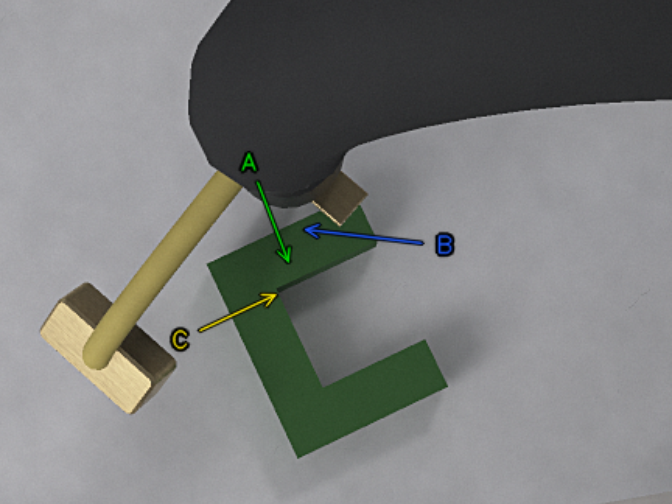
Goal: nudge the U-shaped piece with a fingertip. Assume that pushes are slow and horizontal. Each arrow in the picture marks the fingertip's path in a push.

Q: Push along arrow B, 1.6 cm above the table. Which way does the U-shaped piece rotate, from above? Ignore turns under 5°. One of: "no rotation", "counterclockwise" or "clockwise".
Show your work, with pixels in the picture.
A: The push goes from [421, 243] to [305, 229].
In the picture, it goes mostly left.
The center of mass is at [314, 332].
The push's line passes above the center of mass.
Pushing left, above the center of mass, turns it counterclockwise.
Answer: counterclockwise
